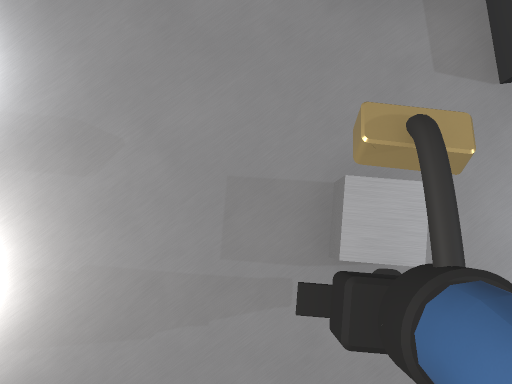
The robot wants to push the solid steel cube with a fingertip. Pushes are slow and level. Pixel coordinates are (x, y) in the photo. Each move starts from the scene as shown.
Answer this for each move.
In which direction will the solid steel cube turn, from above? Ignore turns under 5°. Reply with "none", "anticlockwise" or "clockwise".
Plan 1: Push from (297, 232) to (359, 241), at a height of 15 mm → anticlockwise
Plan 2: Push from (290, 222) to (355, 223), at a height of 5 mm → none
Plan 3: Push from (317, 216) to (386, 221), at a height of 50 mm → none
